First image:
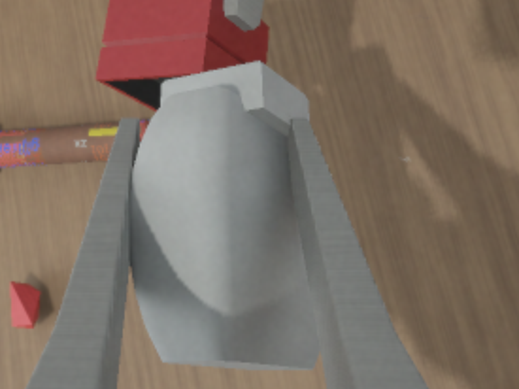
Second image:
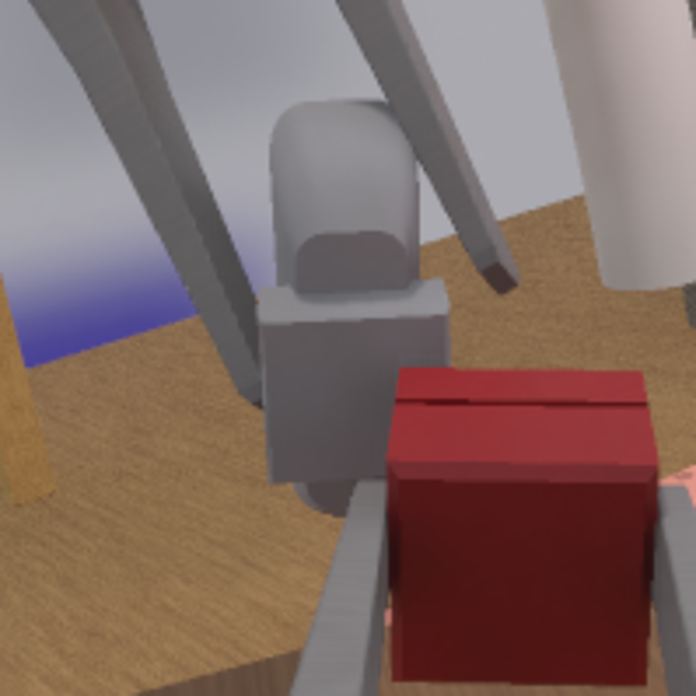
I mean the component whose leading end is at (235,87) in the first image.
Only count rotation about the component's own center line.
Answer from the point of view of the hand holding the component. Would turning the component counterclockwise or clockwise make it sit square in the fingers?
clockwise

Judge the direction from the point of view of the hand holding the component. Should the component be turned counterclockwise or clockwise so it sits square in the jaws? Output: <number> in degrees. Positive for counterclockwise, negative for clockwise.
-30

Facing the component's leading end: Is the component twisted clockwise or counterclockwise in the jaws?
clockwise

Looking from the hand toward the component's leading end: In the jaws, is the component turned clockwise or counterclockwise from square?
counterclockwise
